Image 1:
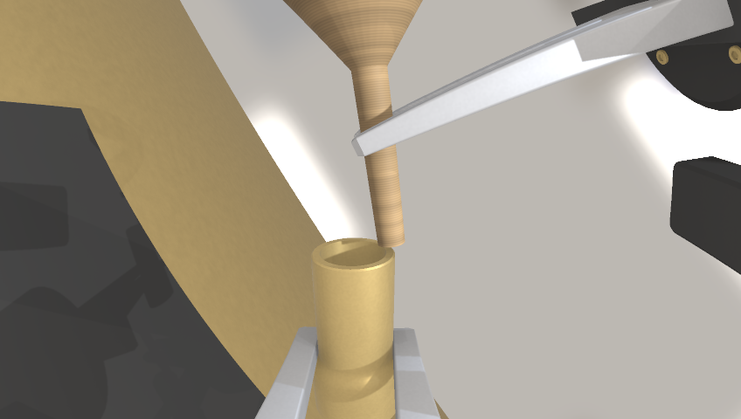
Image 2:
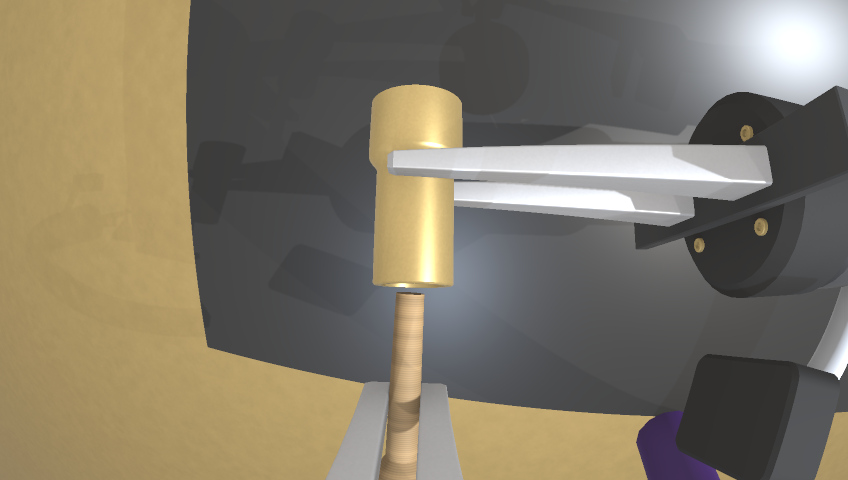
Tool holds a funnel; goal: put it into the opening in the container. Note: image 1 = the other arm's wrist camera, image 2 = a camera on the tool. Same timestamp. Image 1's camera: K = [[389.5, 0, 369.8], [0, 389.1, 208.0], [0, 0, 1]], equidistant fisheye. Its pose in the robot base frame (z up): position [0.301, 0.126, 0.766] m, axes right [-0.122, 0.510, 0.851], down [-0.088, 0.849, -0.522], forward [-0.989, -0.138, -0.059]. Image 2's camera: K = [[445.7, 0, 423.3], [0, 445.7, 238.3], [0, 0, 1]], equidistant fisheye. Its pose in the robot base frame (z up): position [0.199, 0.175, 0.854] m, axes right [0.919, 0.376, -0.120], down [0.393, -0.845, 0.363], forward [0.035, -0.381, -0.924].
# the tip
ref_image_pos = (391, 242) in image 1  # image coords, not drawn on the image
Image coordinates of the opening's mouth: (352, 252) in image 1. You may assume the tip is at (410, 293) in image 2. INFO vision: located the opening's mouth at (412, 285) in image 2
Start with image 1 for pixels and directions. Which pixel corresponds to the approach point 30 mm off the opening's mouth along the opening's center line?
(350, 131)
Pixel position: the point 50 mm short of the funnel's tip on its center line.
(365, 38)
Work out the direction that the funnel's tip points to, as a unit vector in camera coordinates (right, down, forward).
[0.13, 0.96, 0.24]
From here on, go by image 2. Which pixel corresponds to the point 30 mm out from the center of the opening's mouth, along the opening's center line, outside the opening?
(410, 398)
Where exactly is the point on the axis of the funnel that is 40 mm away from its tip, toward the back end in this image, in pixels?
(402, 447)
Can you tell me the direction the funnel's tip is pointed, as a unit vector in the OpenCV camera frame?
[0.06, -1.00, 0.04]
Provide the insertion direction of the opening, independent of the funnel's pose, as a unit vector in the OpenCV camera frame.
[0.02, -0.99, 0.16]
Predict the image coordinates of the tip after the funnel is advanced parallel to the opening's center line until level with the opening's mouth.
(410, 283)
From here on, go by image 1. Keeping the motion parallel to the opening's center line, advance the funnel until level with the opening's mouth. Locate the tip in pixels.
(391, 251)
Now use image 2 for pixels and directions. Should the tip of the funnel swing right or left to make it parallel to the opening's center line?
Left
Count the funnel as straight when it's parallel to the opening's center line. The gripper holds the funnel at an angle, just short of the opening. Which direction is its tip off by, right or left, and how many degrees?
Right, 2.0 degrees
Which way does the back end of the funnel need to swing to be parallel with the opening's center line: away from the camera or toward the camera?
Toward
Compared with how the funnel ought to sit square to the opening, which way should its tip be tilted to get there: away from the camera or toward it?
Away from the camera
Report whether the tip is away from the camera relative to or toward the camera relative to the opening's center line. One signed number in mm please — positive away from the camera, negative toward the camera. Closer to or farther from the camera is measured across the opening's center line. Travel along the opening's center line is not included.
-9.6
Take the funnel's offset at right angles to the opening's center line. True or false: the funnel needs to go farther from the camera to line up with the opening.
True
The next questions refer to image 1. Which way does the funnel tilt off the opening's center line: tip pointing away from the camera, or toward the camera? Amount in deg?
Toward, 2.4°
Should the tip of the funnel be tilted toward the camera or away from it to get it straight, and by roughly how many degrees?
Away from the camera, 2.4°
